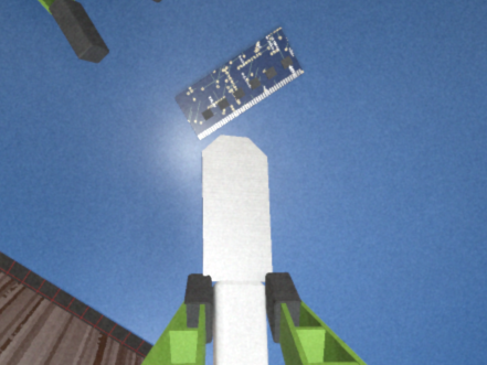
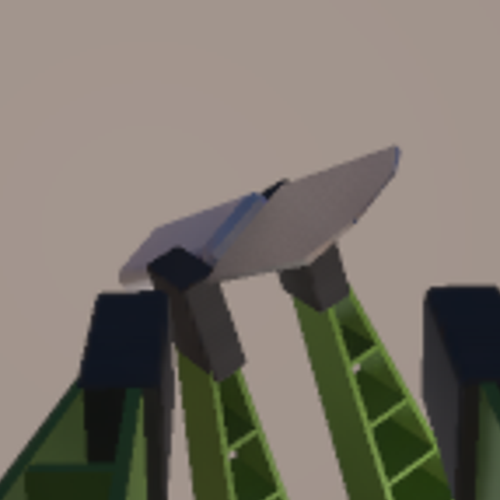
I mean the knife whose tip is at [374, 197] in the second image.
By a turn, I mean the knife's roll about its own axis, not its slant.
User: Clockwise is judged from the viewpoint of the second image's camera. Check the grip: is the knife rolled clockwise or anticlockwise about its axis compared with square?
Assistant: anticlockwise
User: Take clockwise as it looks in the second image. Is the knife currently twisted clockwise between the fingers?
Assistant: no
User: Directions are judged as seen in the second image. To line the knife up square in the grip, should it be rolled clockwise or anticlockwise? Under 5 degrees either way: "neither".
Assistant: clockwise
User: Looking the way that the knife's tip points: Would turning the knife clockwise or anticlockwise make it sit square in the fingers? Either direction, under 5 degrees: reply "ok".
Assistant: anticlockwise
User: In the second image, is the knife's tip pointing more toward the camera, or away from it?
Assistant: toward
